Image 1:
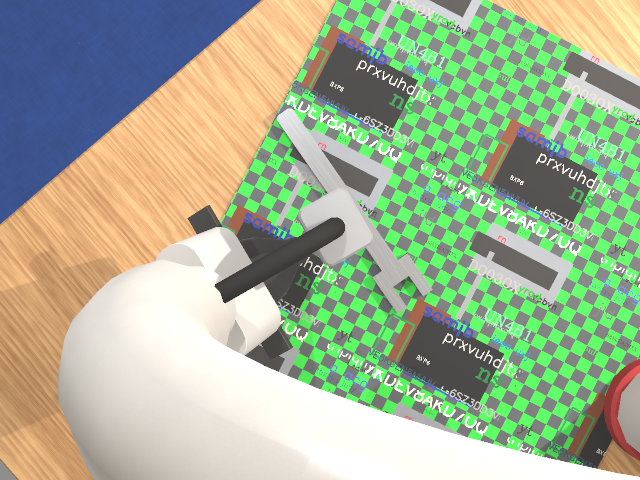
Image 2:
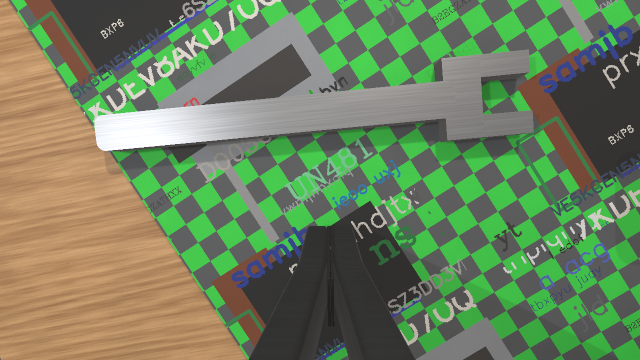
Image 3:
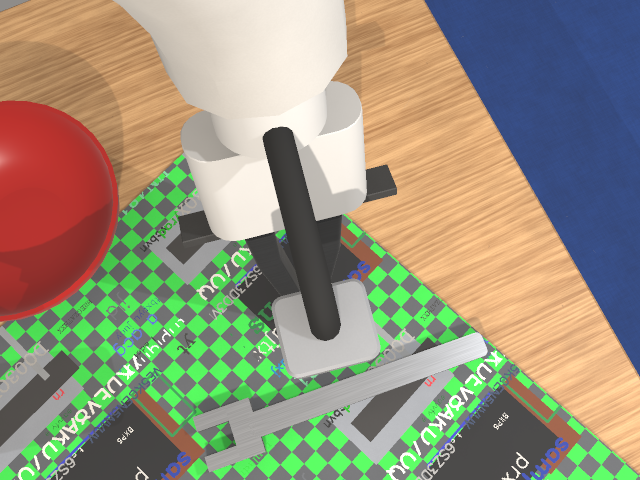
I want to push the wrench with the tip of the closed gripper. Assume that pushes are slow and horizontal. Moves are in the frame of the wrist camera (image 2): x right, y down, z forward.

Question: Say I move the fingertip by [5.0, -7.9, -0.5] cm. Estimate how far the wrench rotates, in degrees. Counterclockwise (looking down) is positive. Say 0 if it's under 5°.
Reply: 17

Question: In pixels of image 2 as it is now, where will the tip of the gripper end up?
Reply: [441, 73]

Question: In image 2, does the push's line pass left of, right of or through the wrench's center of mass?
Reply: Right of it

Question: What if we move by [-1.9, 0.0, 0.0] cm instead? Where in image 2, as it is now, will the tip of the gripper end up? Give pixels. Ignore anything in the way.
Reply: [289, 247]

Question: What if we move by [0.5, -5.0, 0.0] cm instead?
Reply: [340, 139]
